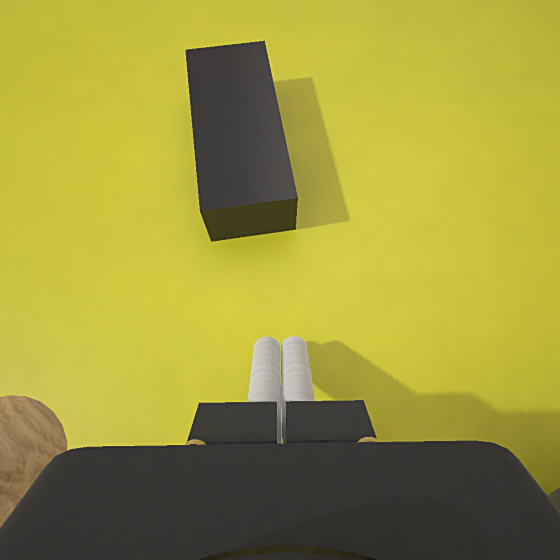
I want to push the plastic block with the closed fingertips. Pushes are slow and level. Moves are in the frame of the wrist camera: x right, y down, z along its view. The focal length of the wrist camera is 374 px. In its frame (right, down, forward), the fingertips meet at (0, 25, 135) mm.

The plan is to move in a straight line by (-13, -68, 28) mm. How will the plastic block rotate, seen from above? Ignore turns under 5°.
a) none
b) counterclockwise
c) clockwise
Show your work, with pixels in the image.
The push goes from (280, 348) to (251, 180).
In the image, it goes mostly up.
The center of mass is at (239, 137).
The push's line passes through the center of mass.
Pushing up, through the center of mass, slides it with almost no turn.
Answer: a
